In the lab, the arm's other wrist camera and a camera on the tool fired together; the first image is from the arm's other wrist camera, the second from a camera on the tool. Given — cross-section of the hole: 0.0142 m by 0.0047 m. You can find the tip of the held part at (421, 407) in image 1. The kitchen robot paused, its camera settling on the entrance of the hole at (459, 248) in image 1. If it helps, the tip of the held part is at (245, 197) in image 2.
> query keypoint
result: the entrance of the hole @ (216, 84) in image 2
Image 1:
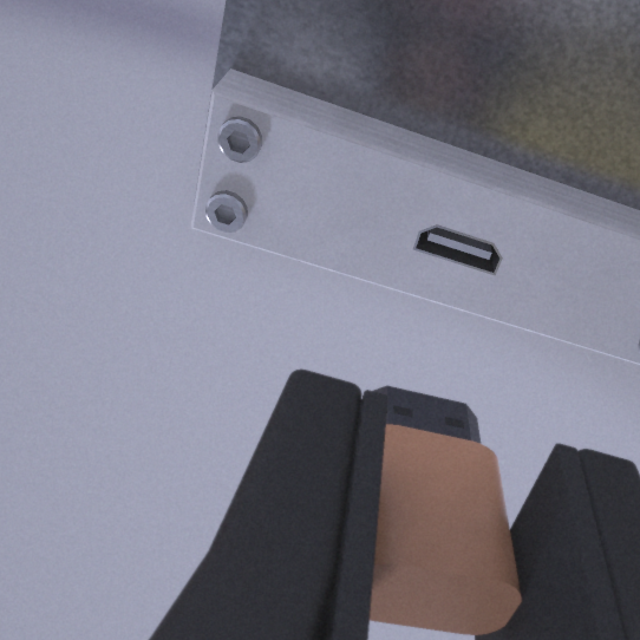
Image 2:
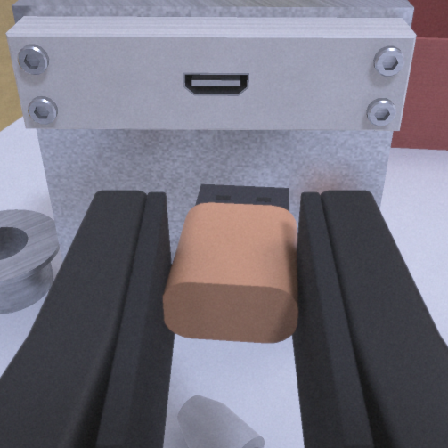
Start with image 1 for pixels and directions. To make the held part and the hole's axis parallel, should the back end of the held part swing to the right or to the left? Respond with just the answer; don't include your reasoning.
left

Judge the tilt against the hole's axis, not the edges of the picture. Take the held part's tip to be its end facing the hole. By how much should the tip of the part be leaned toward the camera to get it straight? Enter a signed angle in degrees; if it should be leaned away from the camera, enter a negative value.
-4.3°

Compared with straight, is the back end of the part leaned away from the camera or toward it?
Away from the camera

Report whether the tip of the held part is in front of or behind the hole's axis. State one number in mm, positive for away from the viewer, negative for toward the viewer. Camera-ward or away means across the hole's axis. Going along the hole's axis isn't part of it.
-1.8

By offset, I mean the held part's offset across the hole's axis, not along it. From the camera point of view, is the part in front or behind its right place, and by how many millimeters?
In front, 1.8 mm

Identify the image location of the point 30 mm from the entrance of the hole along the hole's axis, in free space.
(464, 341)

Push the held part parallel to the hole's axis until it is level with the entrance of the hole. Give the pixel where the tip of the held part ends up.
(425, 239)

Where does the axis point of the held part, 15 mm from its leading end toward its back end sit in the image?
(427, 499)

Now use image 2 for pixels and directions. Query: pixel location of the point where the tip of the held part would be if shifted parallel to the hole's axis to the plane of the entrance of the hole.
(242, 83)

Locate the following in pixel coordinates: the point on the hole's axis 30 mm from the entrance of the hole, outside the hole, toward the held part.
(211, 146)

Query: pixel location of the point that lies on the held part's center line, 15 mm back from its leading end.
(237, 251)

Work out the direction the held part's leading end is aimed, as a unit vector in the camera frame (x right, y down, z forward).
[0.09, -0.50, 0.86]

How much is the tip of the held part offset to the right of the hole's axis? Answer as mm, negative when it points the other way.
6.0

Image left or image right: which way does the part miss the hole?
Image right
